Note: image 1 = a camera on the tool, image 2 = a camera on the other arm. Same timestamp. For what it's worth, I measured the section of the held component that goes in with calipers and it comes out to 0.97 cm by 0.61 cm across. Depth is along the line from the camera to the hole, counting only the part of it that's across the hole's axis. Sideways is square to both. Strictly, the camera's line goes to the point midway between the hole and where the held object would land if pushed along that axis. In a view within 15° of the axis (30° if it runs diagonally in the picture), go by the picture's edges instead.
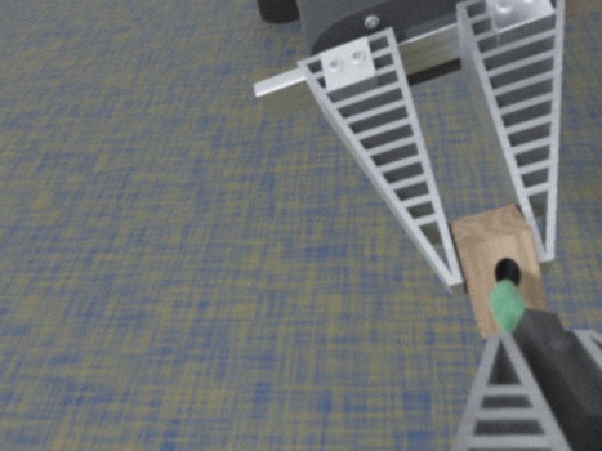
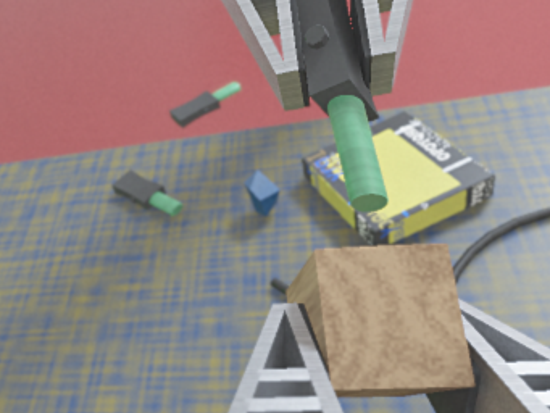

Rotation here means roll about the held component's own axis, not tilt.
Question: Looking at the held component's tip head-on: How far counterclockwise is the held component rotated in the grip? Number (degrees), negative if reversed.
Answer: 18
